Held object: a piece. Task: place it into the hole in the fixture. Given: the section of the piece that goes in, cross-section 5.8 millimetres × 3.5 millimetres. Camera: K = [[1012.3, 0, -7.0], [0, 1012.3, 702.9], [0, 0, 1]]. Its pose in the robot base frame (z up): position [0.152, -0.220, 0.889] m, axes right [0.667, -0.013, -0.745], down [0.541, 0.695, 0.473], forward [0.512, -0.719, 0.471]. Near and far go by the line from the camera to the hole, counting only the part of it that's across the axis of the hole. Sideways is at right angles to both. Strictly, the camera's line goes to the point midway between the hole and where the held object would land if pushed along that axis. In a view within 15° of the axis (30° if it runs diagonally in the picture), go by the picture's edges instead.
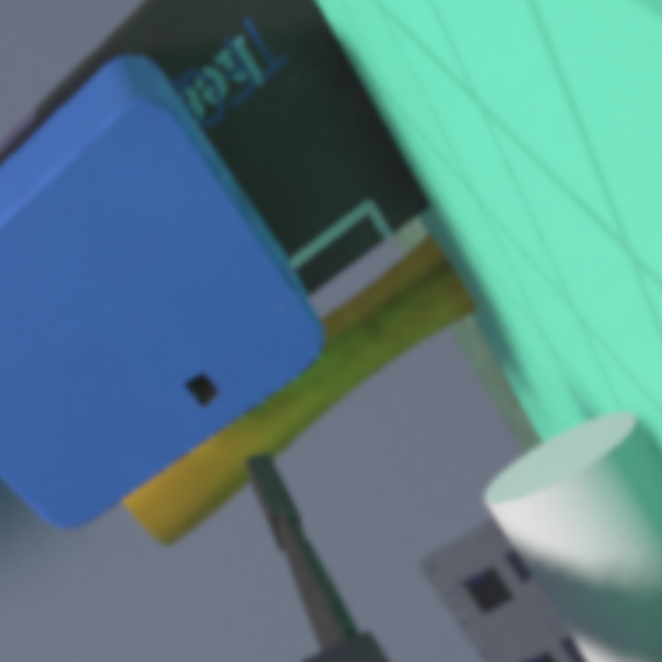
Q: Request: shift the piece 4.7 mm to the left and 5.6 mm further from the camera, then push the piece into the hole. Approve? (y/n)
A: No. Swing the piece's rear end 3° to the left, pivoting on its tip. Twist it 20° anticlockwise, as seen from its rear end. Then make that move, and guide it straight in.
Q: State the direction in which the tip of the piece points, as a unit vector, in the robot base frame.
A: [-0.02, -1.00, 0.05]
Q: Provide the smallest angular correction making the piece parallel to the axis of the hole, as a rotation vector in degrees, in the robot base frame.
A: [3, 0, 1]
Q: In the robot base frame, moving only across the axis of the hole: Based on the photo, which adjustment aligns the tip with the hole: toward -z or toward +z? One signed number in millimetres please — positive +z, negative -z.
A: +6.2
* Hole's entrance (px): [202, 389]
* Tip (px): [260, 469]
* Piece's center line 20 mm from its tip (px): [297, 549]
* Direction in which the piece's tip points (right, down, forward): [-0.04, -0.68, 0.73]
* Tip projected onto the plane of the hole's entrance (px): [221, 350]
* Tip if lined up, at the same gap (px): [238, 511]
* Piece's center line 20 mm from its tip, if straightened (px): [288, 552]
